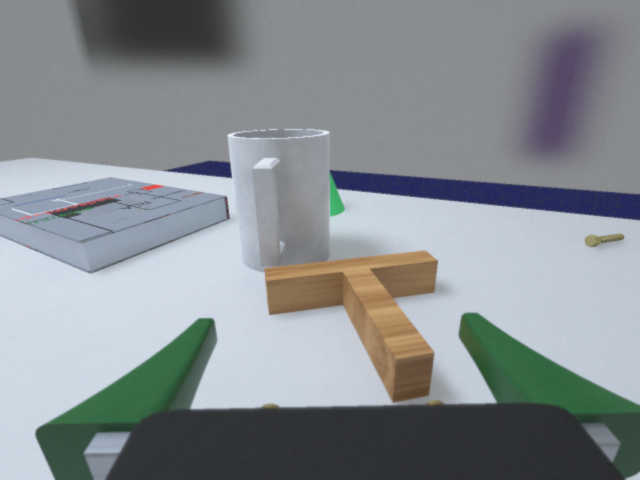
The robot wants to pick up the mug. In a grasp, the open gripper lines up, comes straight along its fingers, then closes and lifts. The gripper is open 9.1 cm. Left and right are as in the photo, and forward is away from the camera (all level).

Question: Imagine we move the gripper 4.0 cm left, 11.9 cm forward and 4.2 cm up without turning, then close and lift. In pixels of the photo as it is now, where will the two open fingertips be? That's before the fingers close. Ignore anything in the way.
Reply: (195, 163) and (337, 160)

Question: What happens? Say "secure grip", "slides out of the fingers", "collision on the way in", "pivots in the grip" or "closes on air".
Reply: secure grip
